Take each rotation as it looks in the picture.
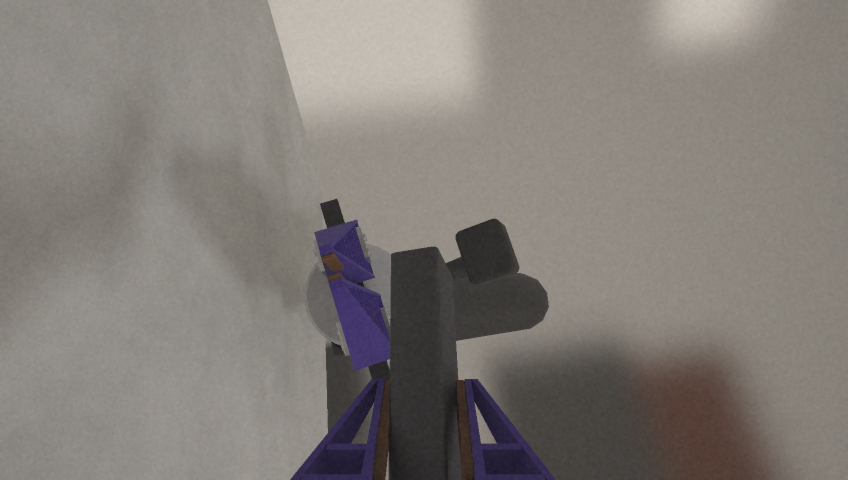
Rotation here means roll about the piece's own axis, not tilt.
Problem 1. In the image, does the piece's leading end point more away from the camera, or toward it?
Away
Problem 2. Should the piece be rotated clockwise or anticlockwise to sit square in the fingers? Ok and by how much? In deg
Clockwise, 15 degrees
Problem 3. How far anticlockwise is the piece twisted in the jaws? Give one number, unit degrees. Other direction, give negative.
15
